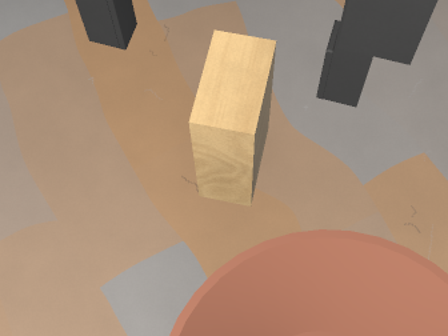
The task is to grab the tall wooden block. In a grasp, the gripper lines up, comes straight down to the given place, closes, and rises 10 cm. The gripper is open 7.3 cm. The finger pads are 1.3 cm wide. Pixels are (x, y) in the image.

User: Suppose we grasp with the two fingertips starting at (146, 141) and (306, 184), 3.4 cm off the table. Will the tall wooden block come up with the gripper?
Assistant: Yes
